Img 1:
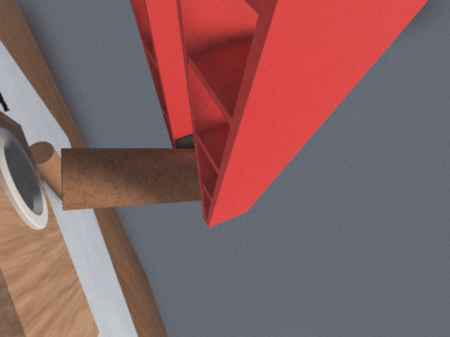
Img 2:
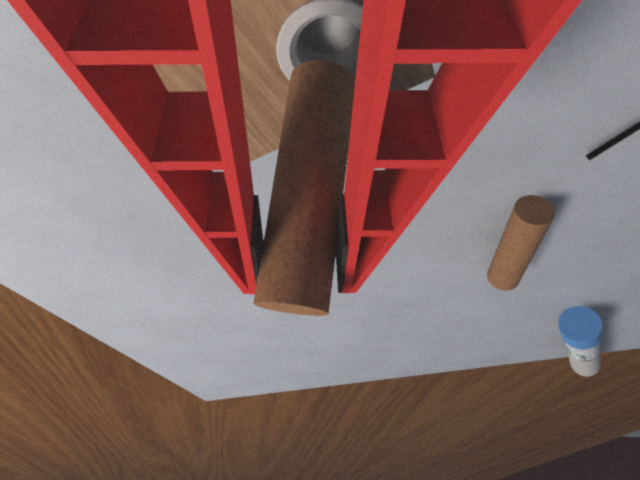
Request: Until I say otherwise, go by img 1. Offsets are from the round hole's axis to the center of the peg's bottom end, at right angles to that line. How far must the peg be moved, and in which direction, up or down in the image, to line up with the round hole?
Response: 3.5 mm up
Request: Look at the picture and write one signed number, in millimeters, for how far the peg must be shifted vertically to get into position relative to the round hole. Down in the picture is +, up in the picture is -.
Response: -3.5 mm
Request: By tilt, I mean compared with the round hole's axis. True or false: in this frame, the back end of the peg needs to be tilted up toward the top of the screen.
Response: True
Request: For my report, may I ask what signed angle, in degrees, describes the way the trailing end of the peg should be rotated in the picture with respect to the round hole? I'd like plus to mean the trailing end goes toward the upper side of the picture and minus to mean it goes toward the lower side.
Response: +19.1°
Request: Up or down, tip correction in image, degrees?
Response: Down 19.1°
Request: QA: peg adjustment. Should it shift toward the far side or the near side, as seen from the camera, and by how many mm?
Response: Near side, 1.2 mm
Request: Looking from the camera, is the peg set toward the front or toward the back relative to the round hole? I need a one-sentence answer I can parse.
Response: It is set toward the back.
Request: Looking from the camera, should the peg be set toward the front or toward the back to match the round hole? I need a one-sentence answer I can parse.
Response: It should be set toward the front.
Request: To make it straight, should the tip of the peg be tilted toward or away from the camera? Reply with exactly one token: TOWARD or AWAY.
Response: AWAY
